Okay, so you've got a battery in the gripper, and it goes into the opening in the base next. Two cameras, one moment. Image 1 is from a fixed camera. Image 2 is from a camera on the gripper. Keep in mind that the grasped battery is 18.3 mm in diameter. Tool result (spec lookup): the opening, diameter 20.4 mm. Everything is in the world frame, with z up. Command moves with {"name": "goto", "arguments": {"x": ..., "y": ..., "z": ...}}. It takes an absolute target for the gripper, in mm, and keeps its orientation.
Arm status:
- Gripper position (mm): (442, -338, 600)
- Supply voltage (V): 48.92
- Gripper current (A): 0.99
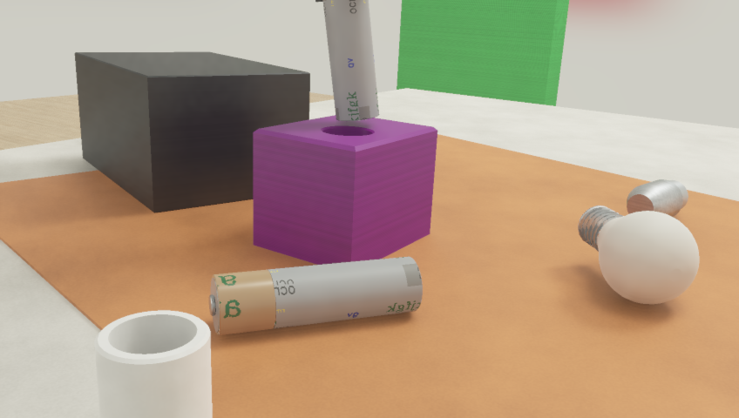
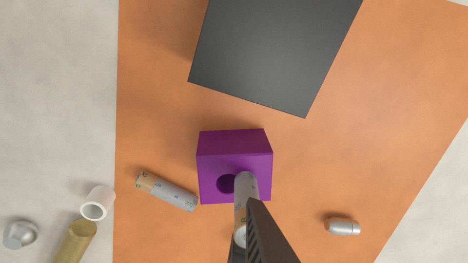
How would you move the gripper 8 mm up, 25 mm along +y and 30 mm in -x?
{"name": "goto", "arguments": {"x": 412, "y": -313, "z": 608}}
